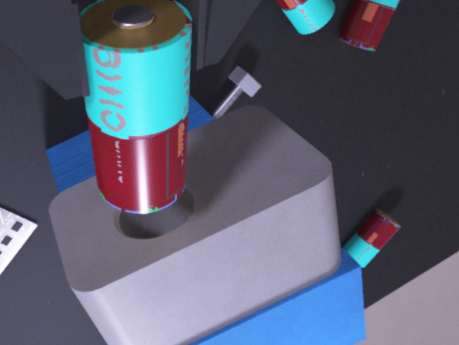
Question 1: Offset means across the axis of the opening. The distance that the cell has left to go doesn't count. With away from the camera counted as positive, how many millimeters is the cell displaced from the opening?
-19.7 mm

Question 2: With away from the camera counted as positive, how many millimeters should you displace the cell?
19.7 mm

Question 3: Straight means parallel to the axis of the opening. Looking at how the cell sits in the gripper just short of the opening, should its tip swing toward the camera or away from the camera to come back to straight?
Its tip should swing 12° toward the camera.

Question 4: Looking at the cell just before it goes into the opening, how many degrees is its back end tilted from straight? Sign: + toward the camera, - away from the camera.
+12°

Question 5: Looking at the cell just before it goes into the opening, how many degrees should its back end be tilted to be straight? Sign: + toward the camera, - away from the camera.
-12°

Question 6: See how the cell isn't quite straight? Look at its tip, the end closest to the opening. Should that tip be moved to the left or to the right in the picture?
Right

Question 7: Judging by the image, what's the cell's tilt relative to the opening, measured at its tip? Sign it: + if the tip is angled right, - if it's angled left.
-14°

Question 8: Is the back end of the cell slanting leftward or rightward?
It slants rightward.
